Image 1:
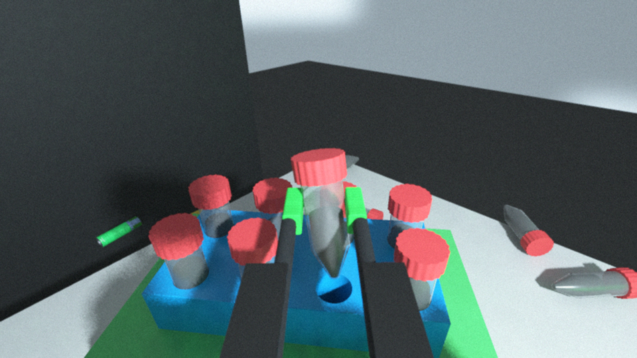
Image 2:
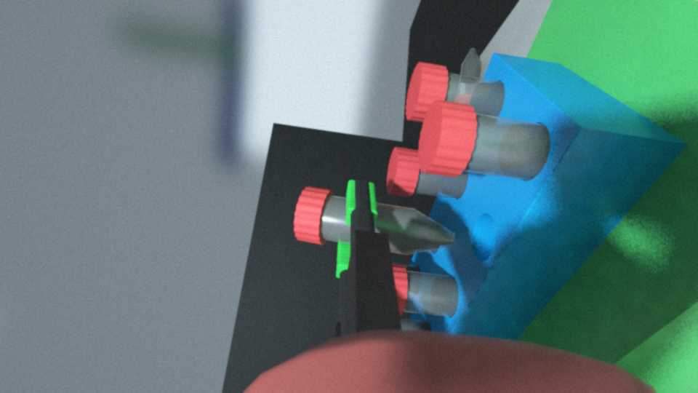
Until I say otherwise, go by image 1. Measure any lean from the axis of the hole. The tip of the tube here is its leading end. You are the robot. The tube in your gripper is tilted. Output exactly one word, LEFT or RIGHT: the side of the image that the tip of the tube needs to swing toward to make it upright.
LEFT
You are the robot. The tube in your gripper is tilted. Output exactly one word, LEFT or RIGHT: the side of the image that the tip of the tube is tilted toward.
RIGHT
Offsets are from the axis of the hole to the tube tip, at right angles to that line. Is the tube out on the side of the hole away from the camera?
No
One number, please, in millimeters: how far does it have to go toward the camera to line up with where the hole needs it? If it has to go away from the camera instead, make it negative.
-5 mm
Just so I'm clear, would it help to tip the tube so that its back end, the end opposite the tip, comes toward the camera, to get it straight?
Yes
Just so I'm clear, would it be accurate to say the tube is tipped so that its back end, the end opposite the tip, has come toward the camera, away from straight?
No
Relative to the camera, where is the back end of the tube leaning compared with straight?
Away from the camera
